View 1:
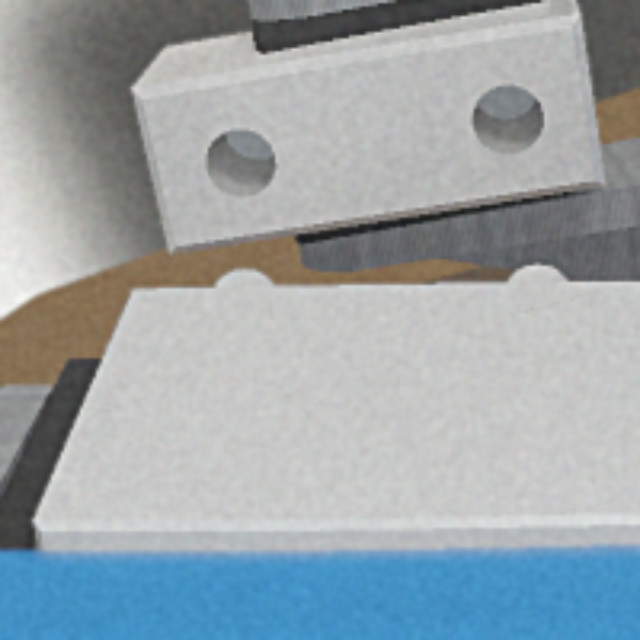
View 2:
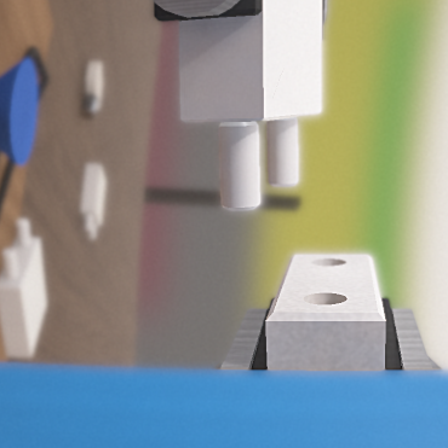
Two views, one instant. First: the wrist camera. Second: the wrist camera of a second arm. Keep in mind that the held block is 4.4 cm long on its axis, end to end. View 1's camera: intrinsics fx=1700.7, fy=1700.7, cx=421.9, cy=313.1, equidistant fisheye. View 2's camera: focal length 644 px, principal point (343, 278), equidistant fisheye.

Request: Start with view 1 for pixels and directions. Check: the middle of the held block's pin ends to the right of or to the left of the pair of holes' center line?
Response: right

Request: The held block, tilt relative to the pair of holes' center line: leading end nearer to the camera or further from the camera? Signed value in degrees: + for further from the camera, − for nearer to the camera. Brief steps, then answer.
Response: If it were straight, the held block would be seen about 21° from end-on
It's seen about 20° from end-on
Its rear end leans 21 - 20 = 1° nearer to the camera, so its leading end points further from the camera
Answer: +1

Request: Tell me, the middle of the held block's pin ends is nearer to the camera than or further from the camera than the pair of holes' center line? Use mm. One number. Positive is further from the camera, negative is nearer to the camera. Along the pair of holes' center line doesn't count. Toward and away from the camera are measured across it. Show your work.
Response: View 1: leading end at (391, 296), pair of holes at (373, 141)
View 2: leading end at (264, 196), pair of holes at (327, 278)
Let g be the gap along the axis, d the offset away from view 1's camera, and s the offset to the right in view 1
s ≈ 3.1 mm
In view 1 it looks 10.6 mm out along the axis: 0.27 g + 0.96 d - 0.04 s = 10.6
In view 2 it looks 11.2 mm out along the axis: 0.97 g + 0.08 d - 0.23 s = 11.2
Solving: g = 11.6 mm, d = 7.9 mm
Answer: +7.9

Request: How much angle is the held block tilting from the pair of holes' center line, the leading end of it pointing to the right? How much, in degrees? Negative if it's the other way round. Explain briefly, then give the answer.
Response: Leading end at (391, 296)
30 mm back along its center line: (385, 484)
If it were straight, that would be at (368, 487)
The difference has a component of 16.8 px to the right
At about 18.15 px/mm, that's 16.8 / 18.15 = 0.9 mm
Its rear end leans asin(0.9 / 30) = 2° that way, so its leading end points to the left
Answer: -2

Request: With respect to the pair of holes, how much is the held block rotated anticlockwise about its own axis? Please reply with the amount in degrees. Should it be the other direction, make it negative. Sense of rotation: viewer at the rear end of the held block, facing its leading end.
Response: -9
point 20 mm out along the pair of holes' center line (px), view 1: (357, 222)
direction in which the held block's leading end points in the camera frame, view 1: [-0.01, -0.35, 0.93]
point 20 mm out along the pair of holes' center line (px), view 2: (326, 133)
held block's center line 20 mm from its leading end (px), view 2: (262, 49)
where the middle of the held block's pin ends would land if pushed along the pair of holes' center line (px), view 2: (266, 279)
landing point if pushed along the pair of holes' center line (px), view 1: (397, 244)

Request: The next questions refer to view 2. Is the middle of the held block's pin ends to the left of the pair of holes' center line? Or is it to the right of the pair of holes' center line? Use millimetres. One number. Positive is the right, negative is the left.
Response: -8.5
